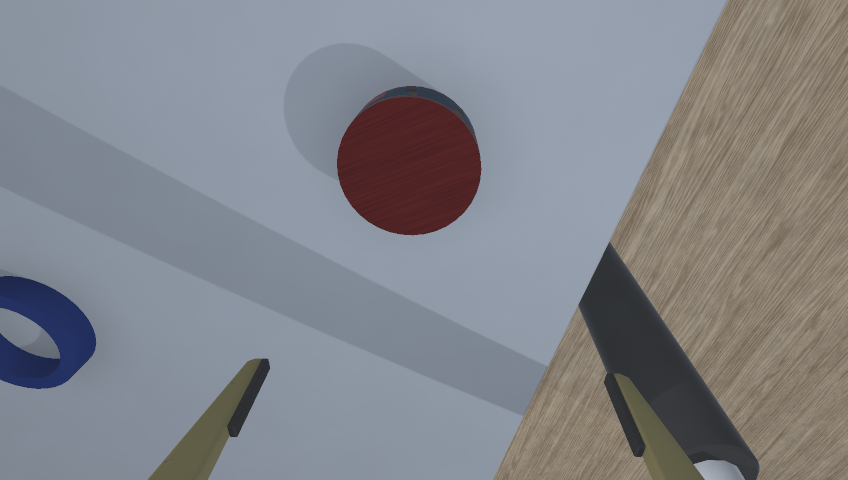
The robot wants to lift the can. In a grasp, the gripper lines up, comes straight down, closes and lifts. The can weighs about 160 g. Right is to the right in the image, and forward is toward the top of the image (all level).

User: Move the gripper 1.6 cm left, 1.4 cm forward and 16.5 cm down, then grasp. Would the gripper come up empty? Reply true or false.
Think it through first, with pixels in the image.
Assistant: Open fingertips: (333, 158) and (500, 163)
Their height above the table: 1.3 cm
Way in: clear.
The fingers overlap it by 2.2 cm from their tips.
Width at the pads: 8.4 cm
Once gripped, the pads press on it head-on.
Weight: about 160 g
Center of mass: (410, 161), 0.2 cm horizontally from the middle of where it's gripped
The pads can hold that.
Answer: false

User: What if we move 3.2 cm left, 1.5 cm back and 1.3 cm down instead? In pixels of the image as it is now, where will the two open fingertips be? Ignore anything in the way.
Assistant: (202, 363) and (493, 376)

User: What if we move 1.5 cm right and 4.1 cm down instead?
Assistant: (343, 290) and (611, 300)

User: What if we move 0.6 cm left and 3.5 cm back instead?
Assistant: (269, 435) and (567, 449)

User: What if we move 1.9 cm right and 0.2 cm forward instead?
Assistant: (326, 359) and (667, 374)

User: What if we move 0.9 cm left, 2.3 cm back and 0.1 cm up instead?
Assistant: (253, 413) and (565, 428)

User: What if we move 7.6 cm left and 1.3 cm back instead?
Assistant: (57, 384) and (365, 398)

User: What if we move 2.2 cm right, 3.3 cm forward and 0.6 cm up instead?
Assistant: (321, 289) and (721, 303)

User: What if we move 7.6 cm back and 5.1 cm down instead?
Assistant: (330, 401) and (542, 410)
